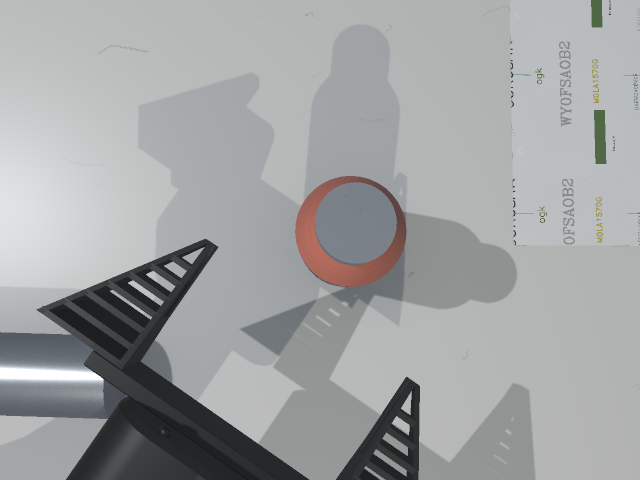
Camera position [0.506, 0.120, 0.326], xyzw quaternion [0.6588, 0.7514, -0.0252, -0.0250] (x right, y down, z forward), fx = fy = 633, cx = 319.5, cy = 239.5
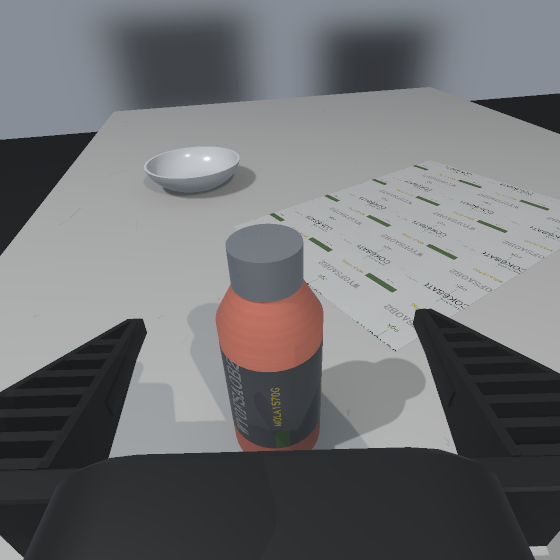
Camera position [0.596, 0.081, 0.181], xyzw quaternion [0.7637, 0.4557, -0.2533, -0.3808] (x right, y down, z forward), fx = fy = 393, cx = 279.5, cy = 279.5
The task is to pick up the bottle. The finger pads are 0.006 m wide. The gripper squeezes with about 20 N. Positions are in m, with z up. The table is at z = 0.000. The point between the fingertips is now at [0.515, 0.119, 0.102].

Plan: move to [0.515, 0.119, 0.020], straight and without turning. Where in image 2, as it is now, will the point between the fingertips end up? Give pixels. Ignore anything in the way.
[286, 466]

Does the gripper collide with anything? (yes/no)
yes

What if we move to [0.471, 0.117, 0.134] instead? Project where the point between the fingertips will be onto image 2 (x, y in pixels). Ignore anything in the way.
[210, 176]

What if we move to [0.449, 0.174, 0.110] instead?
[320, 186]
